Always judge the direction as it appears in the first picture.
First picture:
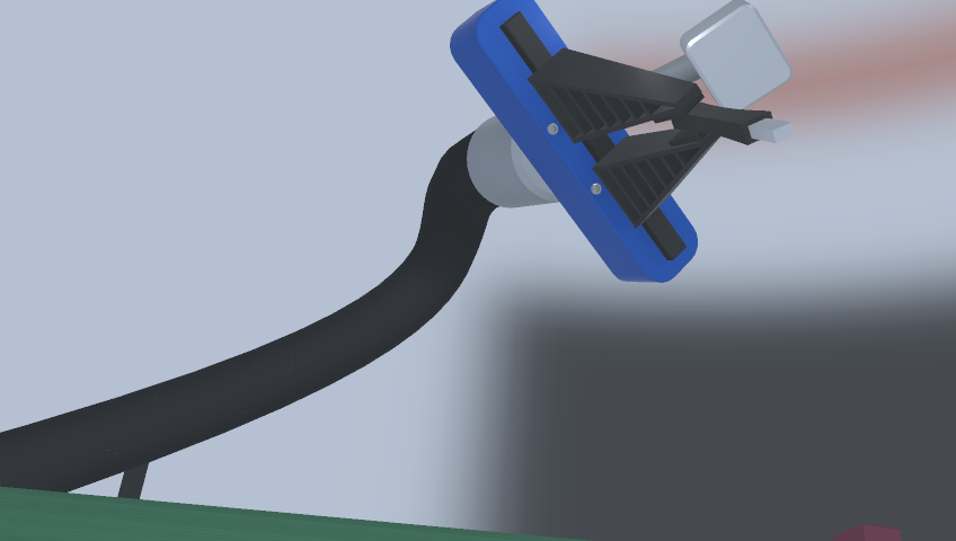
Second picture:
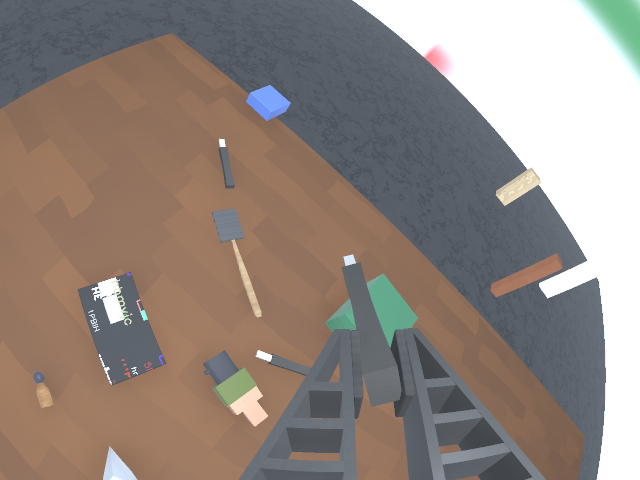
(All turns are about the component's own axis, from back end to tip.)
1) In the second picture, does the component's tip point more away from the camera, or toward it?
Away
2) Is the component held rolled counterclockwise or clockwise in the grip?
Clockwise
